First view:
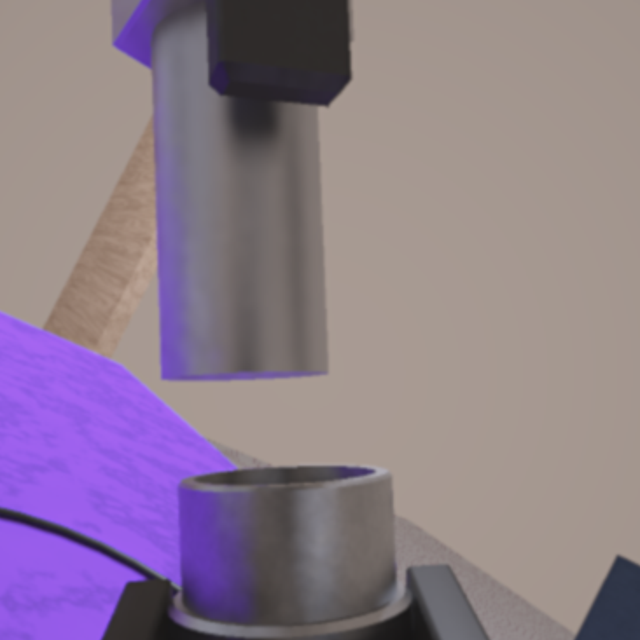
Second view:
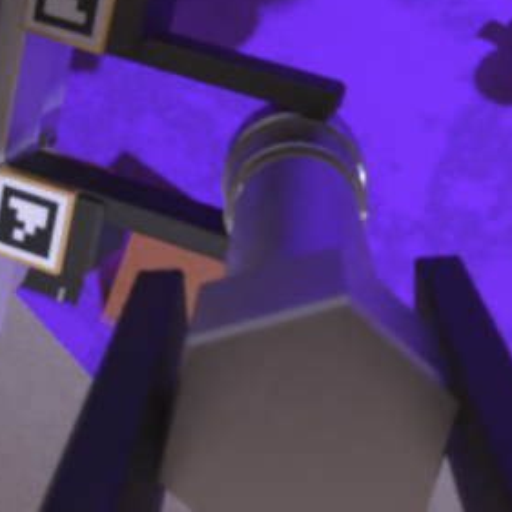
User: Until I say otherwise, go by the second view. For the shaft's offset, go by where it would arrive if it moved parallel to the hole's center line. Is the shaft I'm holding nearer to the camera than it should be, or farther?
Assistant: It's nearer than it should be.
